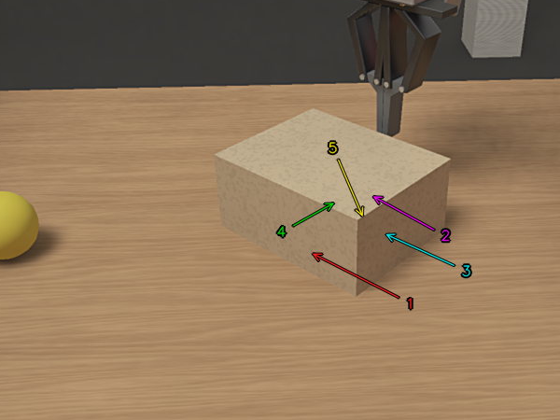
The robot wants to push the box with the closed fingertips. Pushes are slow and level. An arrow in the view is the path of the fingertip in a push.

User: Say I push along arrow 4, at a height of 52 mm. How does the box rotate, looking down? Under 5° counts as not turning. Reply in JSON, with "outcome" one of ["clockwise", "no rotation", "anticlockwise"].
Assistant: {"outcome": "anticlockwise"}

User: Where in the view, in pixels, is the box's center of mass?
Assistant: [332, 193]

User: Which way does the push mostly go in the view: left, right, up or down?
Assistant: right

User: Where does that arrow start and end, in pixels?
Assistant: From [293, 225] to [333, 203]
